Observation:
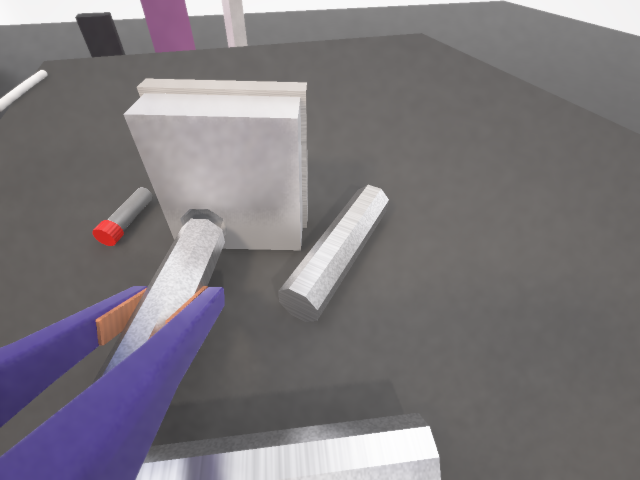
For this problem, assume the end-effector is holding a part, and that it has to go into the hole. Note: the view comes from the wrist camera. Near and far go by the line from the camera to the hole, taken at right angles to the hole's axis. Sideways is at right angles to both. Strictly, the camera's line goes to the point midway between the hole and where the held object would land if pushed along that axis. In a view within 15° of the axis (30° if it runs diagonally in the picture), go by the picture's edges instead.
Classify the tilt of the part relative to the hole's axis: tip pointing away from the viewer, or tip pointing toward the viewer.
away

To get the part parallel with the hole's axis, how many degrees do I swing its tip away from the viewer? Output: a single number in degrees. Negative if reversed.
-2.0

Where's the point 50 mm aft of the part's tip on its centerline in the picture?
(159, 325)

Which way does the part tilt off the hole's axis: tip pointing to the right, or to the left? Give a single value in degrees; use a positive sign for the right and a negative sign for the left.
+3.6

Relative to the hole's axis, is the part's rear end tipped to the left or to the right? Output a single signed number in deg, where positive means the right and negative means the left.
-3.6

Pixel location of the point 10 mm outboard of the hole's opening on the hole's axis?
(198, 240)

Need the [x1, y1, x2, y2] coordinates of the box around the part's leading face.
[182, 218, 224, 249]

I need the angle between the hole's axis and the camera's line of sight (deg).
46.0°

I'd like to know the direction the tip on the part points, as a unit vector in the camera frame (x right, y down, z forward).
[0.05, -0.66, 0.75]

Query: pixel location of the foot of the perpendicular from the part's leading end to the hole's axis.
(200, 234)

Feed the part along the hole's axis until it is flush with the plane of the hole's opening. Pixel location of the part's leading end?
(207, 225)

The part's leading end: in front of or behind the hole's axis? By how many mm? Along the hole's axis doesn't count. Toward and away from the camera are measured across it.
in front, 0.6 mm

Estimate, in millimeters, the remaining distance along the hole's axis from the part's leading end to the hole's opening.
6.3 mm

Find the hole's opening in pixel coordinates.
(204, 225)

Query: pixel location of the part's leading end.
(203, 234)
